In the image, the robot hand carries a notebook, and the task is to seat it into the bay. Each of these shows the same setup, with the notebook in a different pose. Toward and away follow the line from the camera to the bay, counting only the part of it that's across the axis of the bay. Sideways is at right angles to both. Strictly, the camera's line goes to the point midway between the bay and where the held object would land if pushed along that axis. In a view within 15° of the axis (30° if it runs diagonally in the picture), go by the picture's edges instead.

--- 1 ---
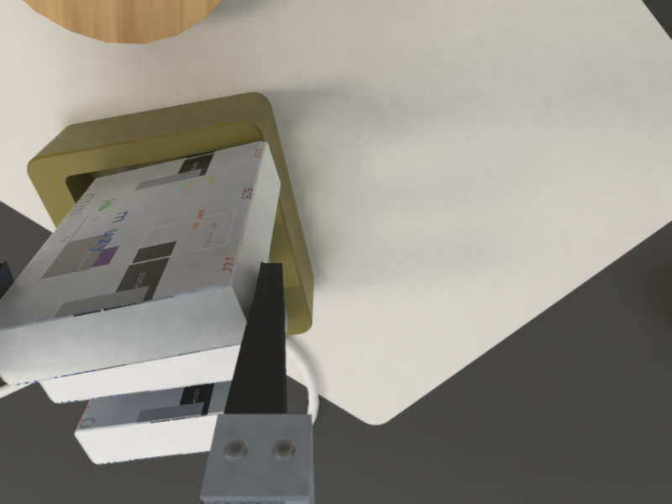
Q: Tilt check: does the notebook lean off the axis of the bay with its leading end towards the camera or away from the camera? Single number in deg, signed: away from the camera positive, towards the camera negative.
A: 0
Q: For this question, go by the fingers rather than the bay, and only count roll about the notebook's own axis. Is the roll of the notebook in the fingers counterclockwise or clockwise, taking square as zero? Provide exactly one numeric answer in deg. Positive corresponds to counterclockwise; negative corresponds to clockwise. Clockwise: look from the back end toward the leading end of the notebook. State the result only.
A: 14
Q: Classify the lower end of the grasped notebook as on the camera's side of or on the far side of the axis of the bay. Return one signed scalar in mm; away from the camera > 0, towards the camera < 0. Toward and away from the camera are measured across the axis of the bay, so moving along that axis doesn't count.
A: -10.2
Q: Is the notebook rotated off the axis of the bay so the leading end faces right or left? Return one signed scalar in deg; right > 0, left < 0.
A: 0
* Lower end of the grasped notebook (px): (186, 182)
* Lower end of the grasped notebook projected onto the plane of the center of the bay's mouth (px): (189, 177)
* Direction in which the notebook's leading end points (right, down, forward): [-0.01, -0.55, 0.84]

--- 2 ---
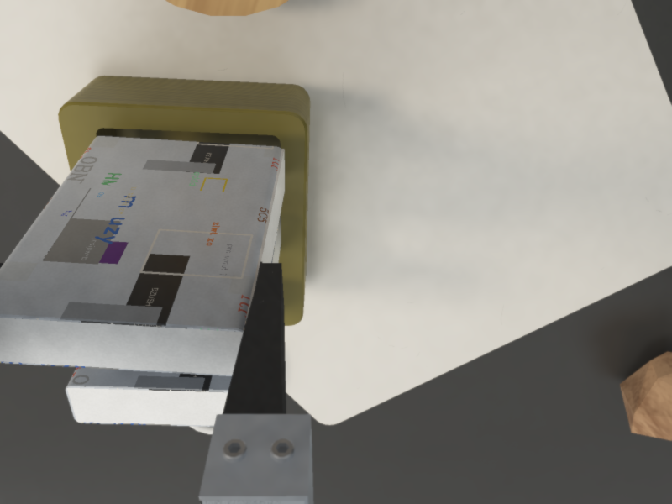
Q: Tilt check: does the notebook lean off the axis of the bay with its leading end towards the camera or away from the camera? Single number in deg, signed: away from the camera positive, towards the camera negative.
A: -7
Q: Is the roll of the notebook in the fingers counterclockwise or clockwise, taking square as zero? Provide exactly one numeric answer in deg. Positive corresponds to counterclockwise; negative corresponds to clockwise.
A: -2
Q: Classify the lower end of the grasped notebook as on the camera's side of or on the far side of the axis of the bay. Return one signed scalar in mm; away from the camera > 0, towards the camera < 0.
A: -3.1
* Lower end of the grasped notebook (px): (191, 163)
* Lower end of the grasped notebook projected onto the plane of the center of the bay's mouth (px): (197, 152)
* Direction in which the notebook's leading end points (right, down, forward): [0.04, -0.65, 0.76]

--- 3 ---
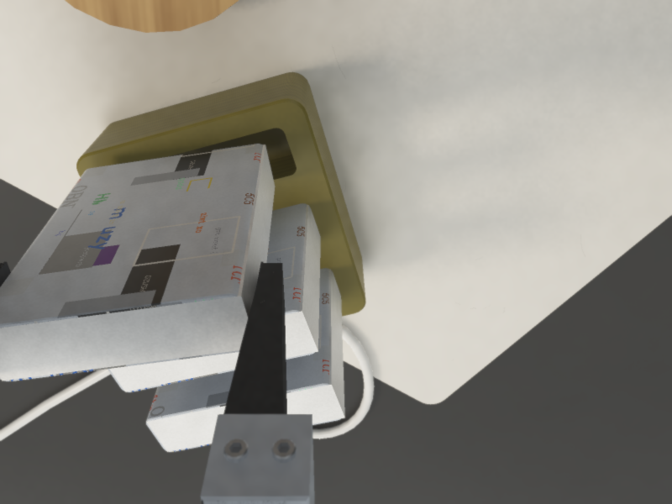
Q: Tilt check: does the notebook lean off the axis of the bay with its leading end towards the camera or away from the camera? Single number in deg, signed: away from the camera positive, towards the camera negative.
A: 0
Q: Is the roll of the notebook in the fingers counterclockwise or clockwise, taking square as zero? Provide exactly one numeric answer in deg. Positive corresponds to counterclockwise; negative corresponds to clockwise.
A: 8
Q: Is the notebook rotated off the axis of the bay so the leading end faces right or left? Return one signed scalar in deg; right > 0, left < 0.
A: -2
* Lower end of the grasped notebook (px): (180, 179)
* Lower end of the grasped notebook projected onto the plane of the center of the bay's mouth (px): (184, 170)
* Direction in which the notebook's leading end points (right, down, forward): [-0.04, -0.57, 0.82]

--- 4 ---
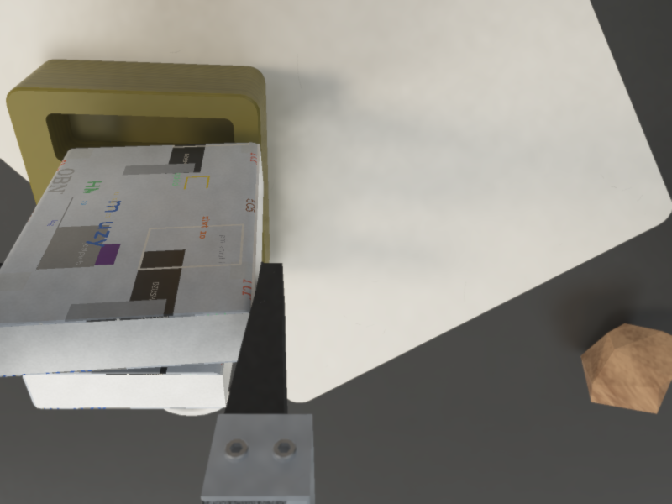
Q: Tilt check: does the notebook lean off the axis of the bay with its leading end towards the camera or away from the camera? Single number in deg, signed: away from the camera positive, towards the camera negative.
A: -1
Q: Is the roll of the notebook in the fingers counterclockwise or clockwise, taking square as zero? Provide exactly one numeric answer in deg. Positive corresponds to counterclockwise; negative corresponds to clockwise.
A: 0
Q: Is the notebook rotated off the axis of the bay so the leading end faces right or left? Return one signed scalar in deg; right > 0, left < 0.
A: -4
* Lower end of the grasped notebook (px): (168, 168)
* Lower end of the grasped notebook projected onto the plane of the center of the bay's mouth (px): (175, 152)
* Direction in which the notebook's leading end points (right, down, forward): [-0.09, -0.62, 0.78]

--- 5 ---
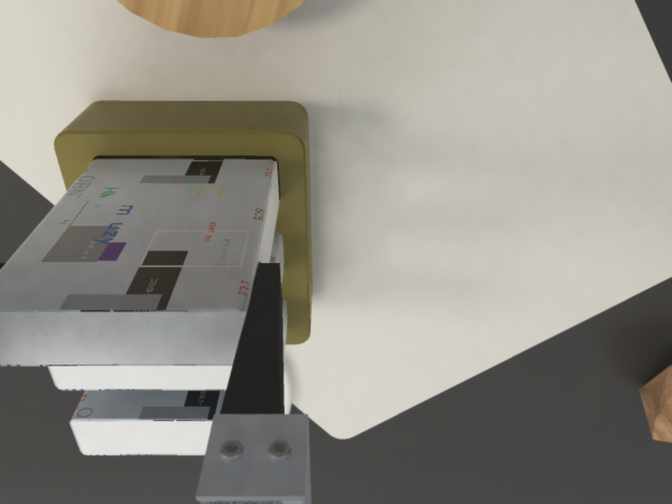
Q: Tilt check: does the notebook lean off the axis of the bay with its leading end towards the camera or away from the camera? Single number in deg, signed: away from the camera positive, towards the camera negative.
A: 0
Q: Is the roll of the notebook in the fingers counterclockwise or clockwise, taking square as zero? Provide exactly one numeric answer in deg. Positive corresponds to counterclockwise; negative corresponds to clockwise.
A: 0
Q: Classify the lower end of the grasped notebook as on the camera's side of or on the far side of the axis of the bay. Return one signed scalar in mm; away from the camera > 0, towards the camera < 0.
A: 0.0
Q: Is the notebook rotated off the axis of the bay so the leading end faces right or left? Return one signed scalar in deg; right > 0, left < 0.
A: 0
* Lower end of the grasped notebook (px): (187, 182)
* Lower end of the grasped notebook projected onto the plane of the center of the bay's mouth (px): (188, 180)
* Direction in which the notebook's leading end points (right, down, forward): [-0.01, -0.55, 0.84]

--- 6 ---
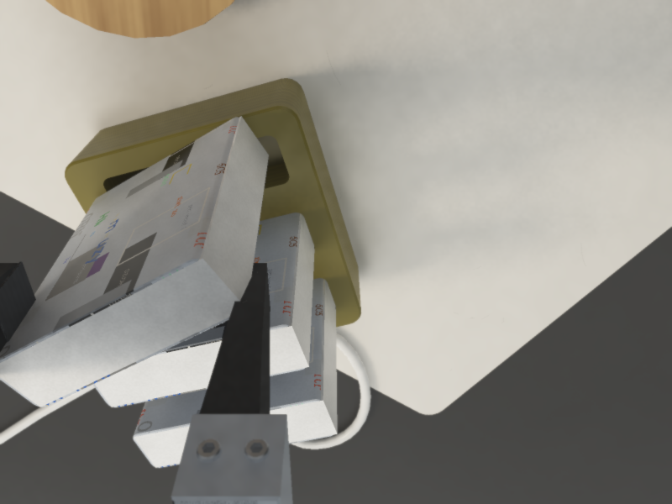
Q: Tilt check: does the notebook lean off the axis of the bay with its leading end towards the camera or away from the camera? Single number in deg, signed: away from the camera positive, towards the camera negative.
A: 0
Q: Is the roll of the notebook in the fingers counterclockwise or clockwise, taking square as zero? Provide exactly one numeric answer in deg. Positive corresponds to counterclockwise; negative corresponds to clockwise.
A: 30
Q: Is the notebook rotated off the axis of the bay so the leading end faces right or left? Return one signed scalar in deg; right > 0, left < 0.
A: -2
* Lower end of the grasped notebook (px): (179, 179)
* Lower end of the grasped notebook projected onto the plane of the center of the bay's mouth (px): (179, 178)
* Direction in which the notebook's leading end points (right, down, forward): [-0.04, -0.56, 0.83]

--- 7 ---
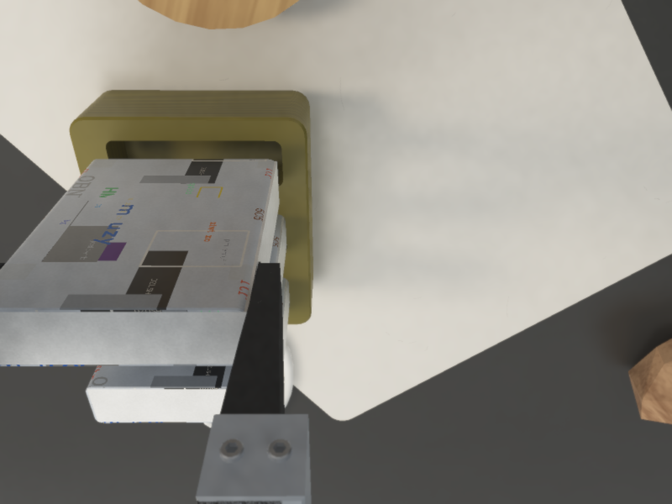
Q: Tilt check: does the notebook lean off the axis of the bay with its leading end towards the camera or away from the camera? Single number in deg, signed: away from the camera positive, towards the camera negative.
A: 0
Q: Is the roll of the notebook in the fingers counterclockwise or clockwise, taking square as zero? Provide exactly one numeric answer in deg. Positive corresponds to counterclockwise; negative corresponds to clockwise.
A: 0
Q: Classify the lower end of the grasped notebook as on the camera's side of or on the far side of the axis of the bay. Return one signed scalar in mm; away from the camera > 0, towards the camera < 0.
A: -0.2
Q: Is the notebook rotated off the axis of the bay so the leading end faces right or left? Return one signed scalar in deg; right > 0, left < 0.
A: 0
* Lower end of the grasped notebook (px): (187, 182)
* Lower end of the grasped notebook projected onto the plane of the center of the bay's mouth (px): (196, 163)
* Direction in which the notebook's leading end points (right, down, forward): [-0.01, -0.55, 0.84]

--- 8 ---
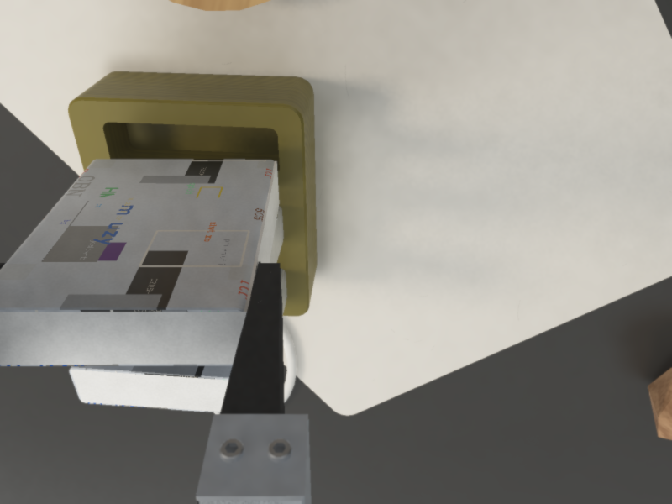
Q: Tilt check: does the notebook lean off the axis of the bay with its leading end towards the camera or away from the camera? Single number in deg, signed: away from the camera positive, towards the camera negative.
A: 4
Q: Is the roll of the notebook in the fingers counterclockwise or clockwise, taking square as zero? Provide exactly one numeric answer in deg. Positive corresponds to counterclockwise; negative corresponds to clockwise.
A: 0
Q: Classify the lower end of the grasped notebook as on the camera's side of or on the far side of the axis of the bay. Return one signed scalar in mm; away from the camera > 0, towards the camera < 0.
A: 3.7
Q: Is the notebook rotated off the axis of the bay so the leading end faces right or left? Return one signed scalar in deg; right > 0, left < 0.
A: -3
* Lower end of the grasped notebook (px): (187, 182)
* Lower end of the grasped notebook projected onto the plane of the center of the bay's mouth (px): (199, 163)
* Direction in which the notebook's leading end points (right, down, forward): [-0.01, -0.55, 0.84]
